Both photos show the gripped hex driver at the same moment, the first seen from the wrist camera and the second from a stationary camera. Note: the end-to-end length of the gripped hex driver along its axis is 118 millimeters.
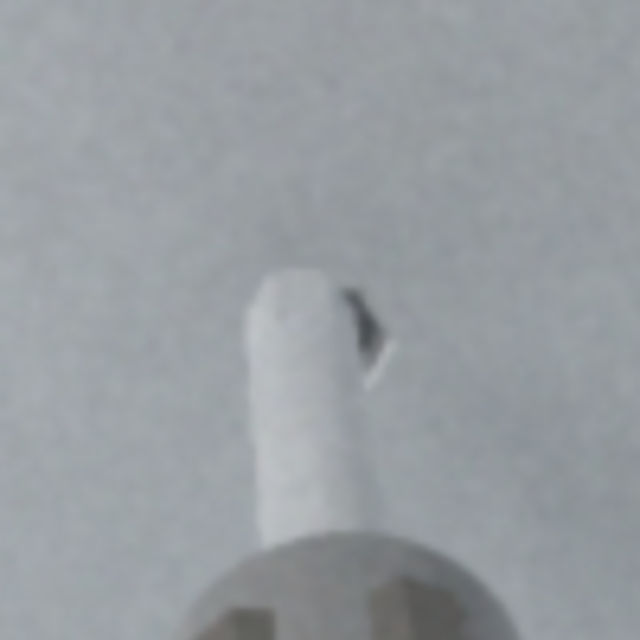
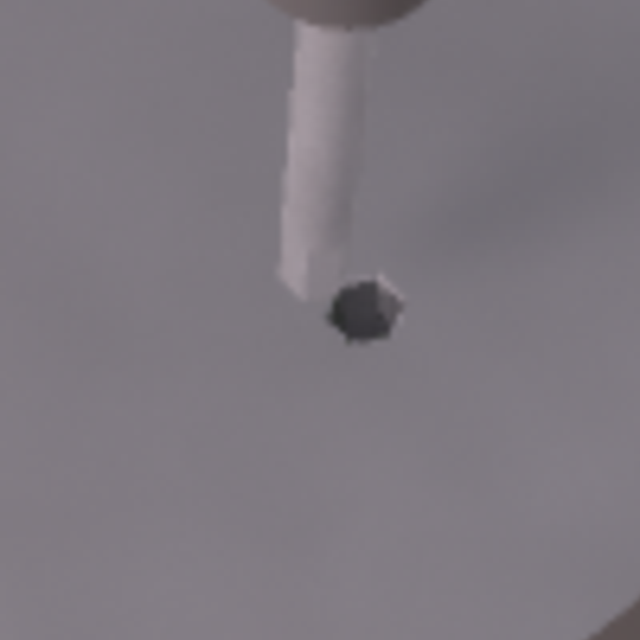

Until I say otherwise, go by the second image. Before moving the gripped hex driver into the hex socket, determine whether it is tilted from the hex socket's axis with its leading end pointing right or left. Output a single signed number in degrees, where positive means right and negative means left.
-8

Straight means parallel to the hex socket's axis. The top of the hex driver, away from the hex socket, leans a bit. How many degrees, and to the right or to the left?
8° to the right

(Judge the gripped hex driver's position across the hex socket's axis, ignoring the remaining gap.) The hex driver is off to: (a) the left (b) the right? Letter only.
a

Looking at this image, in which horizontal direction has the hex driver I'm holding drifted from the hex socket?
To the left.

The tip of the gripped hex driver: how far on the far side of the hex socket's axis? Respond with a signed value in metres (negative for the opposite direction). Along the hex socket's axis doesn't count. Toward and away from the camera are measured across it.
0.0000
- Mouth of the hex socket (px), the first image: [331, 343]
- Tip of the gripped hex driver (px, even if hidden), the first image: [299, 312]
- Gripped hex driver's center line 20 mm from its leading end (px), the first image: [312, 426]
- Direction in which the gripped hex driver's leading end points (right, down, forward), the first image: [-0.06, -0.45, 0.89]
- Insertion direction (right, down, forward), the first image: [-0.02, -0.33, 0.94]
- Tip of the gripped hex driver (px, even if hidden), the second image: [313, 275]
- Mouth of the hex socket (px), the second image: [364, 308]
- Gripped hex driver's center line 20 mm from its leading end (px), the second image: [323, 167]
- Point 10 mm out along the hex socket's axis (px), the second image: [356, 257]
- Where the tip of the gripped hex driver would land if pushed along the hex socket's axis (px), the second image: [320, 316]
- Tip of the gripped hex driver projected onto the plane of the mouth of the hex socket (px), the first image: [299, 286]

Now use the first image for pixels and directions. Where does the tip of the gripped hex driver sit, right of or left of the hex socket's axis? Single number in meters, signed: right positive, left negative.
-0.0021

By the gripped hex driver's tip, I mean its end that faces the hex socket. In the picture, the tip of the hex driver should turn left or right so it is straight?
right

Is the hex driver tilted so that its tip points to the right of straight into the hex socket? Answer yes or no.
no

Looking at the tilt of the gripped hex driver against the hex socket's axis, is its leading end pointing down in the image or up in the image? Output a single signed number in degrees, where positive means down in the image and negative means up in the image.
-7
